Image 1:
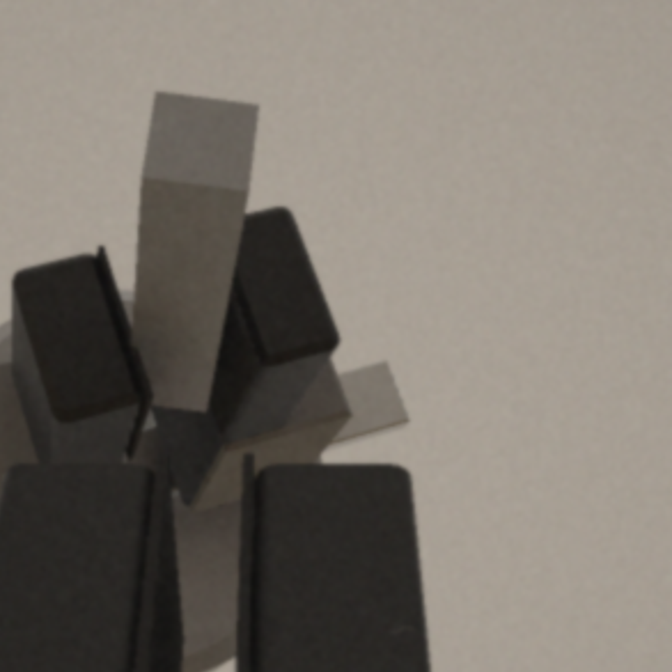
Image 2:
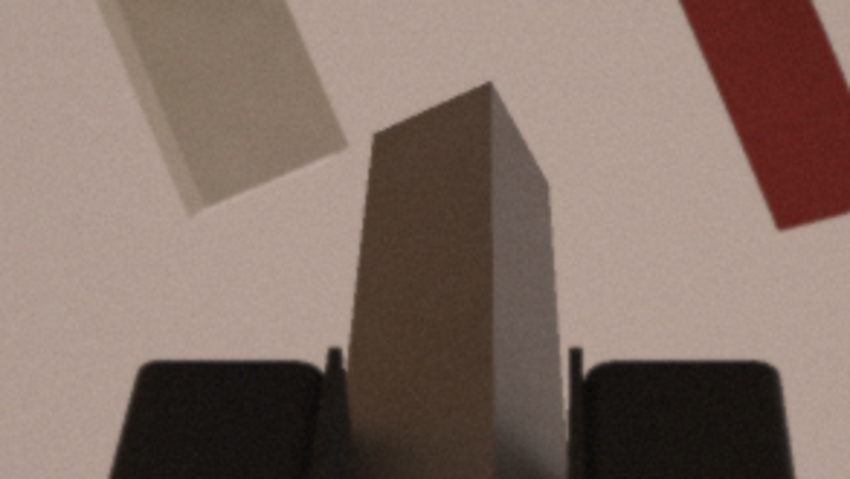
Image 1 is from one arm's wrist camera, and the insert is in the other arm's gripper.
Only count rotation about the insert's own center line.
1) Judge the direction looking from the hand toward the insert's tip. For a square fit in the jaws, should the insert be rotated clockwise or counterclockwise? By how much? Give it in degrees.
Clockwise, 25°
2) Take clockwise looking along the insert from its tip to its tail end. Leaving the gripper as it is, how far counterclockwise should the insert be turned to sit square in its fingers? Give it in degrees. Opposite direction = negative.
25
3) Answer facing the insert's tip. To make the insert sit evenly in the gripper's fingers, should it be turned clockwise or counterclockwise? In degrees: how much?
Counterclockwise, 25°
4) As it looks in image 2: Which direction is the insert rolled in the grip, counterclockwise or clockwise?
Counterclockwise
